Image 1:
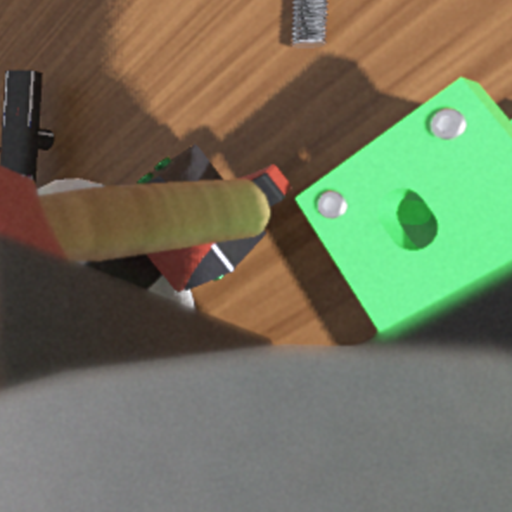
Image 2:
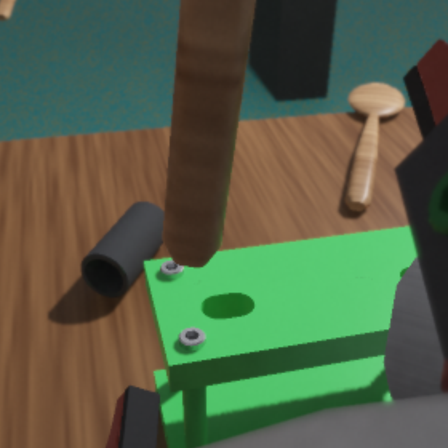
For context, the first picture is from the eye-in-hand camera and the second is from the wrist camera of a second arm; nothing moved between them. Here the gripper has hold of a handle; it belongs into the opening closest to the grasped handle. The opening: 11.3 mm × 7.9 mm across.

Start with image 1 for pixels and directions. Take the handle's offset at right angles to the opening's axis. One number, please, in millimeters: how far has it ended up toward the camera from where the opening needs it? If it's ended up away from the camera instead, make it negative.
-15 mm

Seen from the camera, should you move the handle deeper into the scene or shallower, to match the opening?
Shallower

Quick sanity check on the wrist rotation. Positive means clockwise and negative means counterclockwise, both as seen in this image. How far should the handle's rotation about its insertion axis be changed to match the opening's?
-18°

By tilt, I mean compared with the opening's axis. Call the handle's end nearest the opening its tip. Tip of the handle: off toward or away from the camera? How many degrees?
Away, 5°

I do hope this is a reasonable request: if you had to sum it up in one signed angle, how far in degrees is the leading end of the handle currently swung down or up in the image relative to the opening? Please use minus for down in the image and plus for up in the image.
+5°

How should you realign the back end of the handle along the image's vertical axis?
Tilt it up
